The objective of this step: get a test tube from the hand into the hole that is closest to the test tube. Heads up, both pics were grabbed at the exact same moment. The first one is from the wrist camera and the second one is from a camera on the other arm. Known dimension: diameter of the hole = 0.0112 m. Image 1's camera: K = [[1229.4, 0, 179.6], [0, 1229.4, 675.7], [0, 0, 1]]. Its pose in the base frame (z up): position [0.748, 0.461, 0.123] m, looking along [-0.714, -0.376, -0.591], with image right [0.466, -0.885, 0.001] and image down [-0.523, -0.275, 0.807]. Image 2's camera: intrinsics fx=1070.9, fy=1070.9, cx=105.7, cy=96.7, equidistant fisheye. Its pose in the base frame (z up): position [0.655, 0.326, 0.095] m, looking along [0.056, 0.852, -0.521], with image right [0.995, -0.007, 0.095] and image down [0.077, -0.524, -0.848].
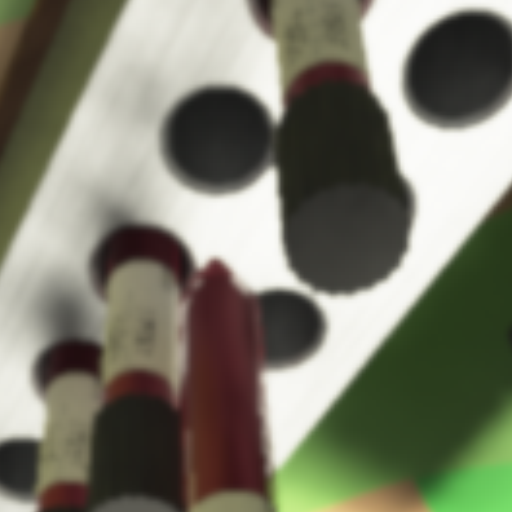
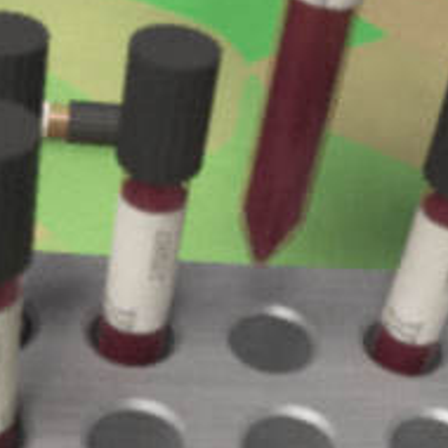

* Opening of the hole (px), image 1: (219, 142)
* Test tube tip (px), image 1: (215, 263)
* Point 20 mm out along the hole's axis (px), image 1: (223, 256)
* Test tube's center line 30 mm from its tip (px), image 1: (229, 470)
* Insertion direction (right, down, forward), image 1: [0.00, -0.81, 0.59]
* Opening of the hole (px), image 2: (272, 338)
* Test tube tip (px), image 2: (258, 263)
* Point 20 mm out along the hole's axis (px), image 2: (304, 216)
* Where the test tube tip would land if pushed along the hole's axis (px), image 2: (238, 347)
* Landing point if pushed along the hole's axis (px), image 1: (213, 185)
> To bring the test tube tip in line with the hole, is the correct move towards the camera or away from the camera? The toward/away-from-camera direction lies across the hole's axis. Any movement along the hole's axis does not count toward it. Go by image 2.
Away
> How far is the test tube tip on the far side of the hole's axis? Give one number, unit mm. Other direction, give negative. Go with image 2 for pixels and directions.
-3.1
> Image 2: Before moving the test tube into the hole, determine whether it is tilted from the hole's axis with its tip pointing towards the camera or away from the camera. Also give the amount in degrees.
Away, 1°
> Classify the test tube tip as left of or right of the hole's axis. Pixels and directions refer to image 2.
Left
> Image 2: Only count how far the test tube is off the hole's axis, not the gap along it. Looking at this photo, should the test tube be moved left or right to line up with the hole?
It should be moved right.
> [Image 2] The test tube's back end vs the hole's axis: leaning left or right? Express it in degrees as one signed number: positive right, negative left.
1
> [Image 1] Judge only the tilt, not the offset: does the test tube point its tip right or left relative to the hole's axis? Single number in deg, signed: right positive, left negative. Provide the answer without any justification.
-1
